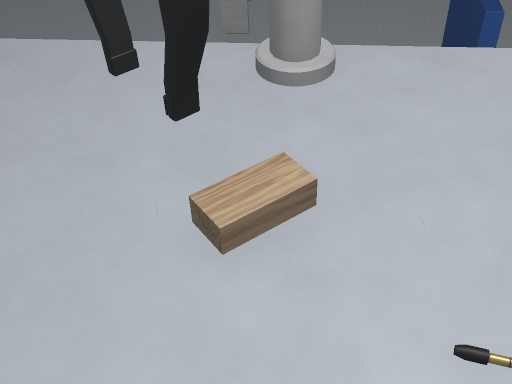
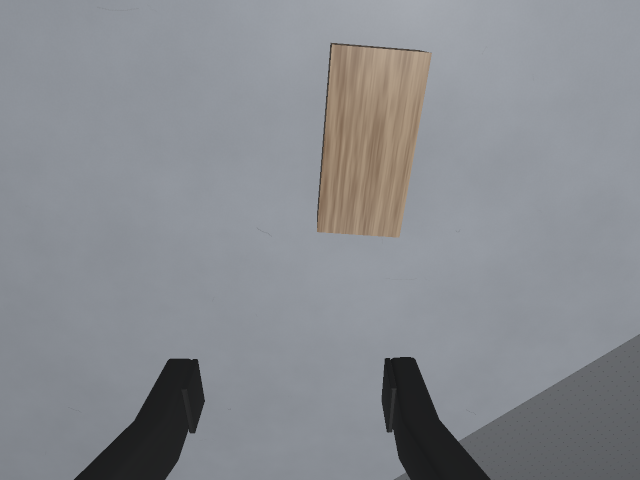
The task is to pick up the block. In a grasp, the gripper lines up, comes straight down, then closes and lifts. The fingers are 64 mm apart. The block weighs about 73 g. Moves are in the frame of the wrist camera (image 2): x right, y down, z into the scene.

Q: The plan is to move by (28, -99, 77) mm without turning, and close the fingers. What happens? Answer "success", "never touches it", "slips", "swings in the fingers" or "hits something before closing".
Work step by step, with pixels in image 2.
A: Open fingertips: (294, 147) and (414, 146)
Their height above the table: 14 mm
Way in: clear.
The fingers overlap it by 15 mm from their tips.
Width at the pads: 46 mm
Once gripped, the pads press on it head-on.
Weight: about 73 g
Center of mass: (366, 143), 2 mm horizontally from the middle of where it's gripped
The pads can hold that.
Answer: success

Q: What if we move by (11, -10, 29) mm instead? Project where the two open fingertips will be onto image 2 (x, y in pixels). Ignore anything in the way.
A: (246, 333) and (397, 332)

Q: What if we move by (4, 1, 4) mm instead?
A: (216, 378) and (392, 377)
